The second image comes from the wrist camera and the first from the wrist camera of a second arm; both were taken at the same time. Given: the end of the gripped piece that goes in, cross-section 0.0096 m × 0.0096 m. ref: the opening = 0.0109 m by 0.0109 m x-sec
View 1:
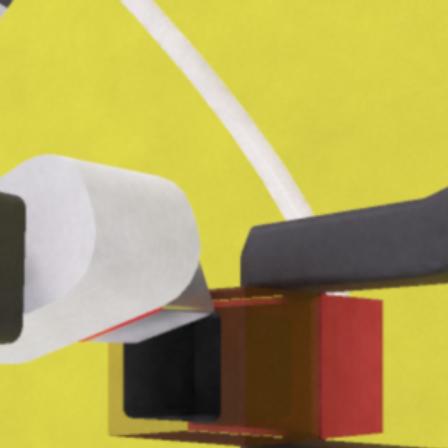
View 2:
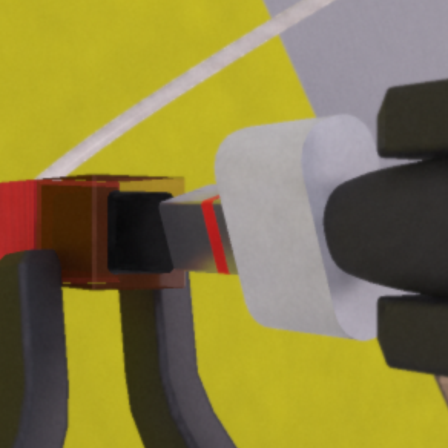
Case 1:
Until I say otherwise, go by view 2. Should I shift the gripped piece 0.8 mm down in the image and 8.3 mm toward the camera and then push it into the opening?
Not yet. Roll the gripped piece 17° clockwise, as seen from its back end. Then make that move, and guide it straight in.
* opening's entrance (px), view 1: (169, 366)
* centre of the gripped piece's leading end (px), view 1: (161, 284)
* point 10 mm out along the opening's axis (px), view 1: (106, 366)
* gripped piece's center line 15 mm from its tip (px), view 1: (64, 276)
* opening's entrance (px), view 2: (141, 232)
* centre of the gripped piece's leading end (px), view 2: (191, 227)
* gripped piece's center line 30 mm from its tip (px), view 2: (382, 227)
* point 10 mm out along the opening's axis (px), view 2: (192, 233)
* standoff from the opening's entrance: 0.1 mm
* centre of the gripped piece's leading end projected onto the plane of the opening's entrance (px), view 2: (191, 227)
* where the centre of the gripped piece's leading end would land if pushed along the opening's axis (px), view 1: (162, 284)
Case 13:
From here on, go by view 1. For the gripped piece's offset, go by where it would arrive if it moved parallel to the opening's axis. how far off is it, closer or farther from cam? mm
farther, 1.5 mm
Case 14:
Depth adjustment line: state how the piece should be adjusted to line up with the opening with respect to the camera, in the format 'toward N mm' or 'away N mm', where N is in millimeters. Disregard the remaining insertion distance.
toward 1.5 mm
